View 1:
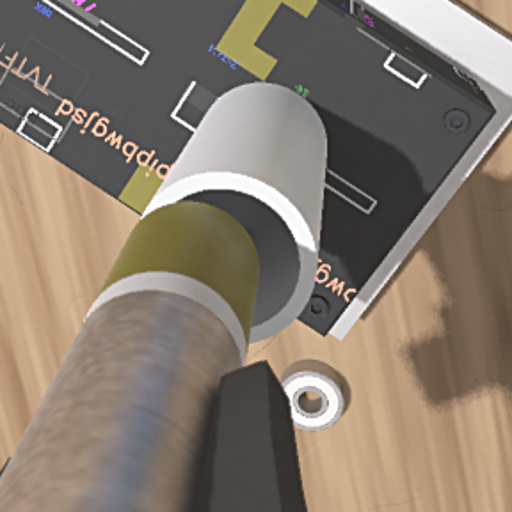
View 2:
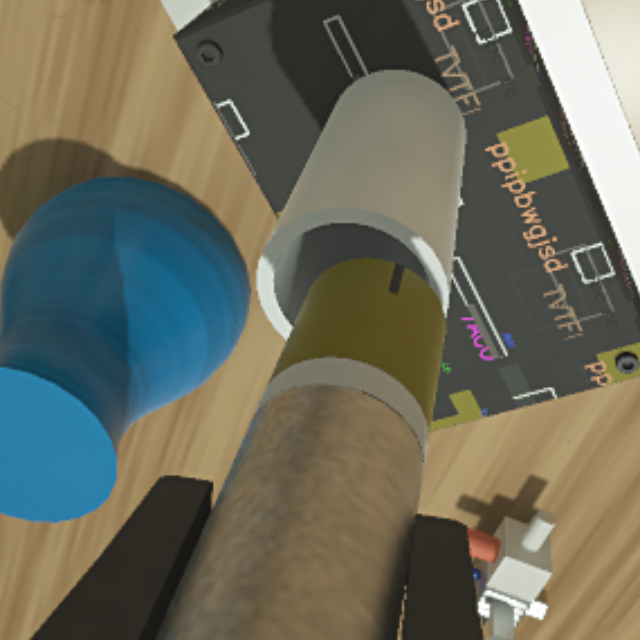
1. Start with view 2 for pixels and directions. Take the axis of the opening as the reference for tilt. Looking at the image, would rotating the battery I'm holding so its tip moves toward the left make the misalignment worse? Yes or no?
No
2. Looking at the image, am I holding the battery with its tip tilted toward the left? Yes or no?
No
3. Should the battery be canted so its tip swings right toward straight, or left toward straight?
Left
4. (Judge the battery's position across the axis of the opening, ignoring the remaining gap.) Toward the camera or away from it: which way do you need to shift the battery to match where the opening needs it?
Toward
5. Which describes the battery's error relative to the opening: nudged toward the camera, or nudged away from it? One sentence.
It's nudged away from the camera.
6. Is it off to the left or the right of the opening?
right
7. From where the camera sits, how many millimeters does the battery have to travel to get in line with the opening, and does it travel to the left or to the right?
3.8 mm, to the left
